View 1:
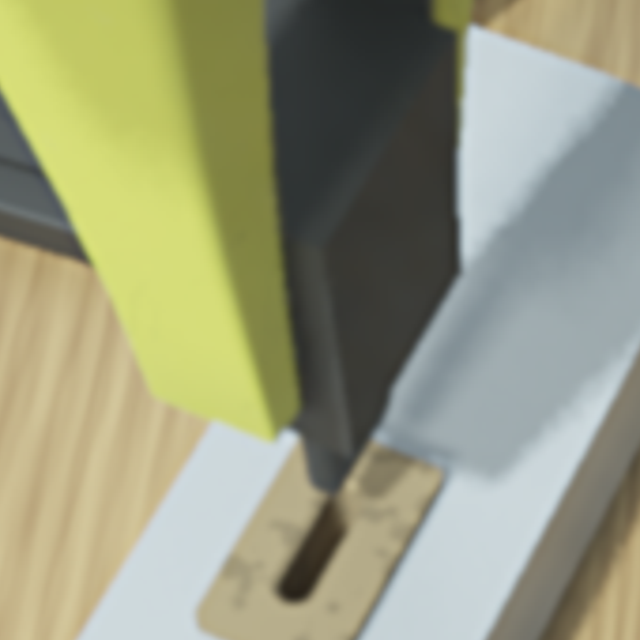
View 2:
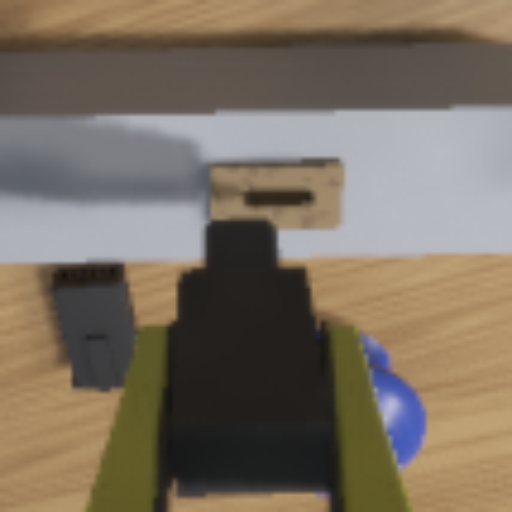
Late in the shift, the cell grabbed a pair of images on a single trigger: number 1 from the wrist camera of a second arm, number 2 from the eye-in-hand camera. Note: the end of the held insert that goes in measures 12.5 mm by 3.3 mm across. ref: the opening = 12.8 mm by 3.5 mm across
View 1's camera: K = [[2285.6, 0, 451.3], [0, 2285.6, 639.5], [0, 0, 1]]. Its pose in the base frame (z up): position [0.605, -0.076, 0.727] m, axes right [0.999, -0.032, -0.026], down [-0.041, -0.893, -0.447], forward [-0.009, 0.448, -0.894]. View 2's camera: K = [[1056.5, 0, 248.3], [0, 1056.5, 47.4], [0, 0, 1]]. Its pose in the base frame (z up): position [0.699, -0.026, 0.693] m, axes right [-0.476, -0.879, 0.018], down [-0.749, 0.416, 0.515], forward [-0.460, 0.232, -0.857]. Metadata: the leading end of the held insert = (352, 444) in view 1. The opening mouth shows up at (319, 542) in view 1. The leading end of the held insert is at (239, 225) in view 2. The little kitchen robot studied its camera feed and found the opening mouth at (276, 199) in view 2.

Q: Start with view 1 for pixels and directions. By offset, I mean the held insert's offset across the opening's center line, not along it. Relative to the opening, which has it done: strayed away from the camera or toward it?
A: away
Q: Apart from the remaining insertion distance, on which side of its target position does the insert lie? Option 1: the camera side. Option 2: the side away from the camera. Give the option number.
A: 2
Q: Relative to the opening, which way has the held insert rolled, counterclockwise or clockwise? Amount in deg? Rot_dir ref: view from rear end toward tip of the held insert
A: Clockwise, 1°
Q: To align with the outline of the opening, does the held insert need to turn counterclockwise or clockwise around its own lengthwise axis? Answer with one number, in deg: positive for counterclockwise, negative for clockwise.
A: 1
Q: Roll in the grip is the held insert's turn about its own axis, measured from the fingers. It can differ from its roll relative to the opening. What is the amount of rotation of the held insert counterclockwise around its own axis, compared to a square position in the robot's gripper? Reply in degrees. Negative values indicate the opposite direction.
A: 0
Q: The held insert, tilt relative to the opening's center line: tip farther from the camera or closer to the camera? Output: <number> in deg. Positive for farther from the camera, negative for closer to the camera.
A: 1
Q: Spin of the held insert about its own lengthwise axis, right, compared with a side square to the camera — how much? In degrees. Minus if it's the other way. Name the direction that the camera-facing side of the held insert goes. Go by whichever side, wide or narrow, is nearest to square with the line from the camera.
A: -35
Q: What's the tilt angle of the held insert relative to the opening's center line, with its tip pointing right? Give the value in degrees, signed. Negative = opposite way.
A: 1
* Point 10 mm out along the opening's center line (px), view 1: (310, 485)
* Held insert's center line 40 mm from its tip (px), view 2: (248, 418)
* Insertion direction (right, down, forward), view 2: [-0.02, -0.52, 0.86]
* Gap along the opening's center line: 7.2 mm
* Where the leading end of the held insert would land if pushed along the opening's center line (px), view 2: (238, 197)
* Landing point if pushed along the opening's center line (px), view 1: (357, 486)
